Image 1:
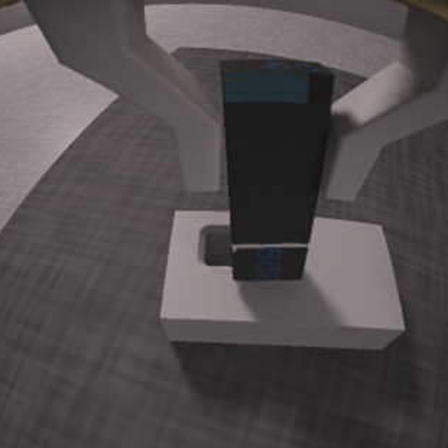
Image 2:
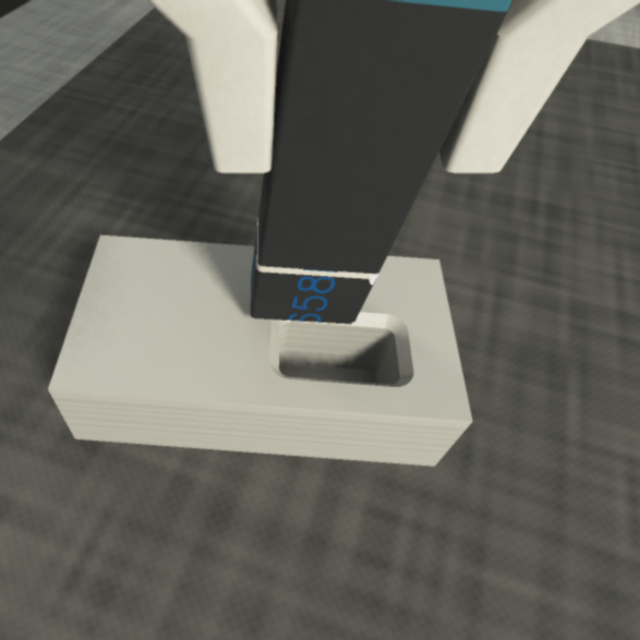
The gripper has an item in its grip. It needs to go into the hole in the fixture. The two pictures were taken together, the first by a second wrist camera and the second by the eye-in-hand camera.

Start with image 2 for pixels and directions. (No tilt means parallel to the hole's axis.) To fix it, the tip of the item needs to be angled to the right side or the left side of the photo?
It needs to be angled to the right side.
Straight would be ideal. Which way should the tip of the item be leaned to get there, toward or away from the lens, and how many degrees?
Toward the lens, 8°
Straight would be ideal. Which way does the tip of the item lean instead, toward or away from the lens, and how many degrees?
Away from the lens, 8°
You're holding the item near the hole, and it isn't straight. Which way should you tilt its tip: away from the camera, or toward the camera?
toward
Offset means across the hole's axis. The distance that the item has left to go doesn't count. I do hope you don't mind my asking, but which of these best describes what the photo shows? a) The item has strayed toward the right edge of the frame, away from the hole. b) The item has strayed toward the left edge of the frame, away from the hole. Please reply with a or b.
b
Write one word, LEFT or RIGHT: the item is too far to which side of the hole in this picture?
LEFT
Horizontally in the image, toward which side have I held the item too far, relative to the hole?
The left.
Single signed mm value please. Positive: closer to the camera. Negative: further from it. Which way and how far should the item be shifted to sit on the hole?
7.8
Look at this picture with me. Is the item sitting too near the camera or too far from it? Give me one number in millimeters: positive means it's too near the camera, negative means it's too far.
-7.8 mm
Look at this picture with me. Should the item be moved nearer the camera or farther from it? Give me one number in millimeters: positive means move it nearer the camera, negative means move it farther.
+7.8 mm
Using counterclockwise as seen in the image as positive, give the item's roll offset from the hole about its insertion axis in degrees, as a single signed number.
3
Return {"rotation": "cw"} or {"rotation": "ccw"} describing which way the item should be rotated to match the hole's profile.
{"rotation": "cw"}
